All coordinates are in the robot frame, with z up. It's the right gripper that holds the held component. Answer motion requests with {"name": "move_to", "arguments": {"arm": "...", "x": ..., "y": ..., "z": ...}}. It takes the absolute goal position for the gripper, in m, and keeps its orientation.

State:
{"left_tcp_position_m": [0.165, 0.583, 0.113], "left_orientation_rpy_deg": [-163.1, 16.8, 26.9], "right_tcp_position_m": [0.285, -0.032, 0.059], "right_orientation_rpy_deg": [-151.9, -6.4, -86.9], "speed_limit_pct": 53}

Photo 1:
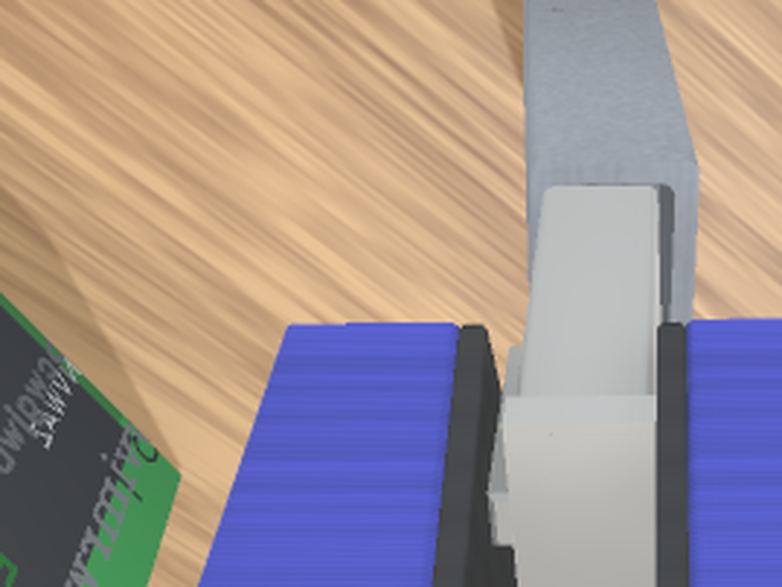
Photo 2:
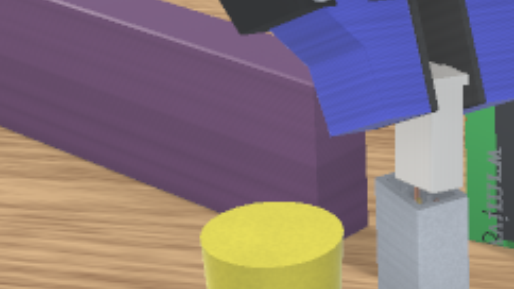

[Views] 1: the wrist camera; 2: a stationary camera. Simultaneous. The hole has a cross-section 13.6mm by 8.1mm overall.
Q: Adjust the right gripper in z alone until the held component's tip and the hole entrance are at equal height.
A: {"name": "move_to", "arguments": {"arm": "right", "x": 0.285, "y": -0.032, "z": 0.058}}

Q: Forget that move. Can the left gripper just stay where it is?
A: {"name": "move_to", "arguments": {"arm": "left", "x": 0.165, "y": 0.583, "z": 0.113}}
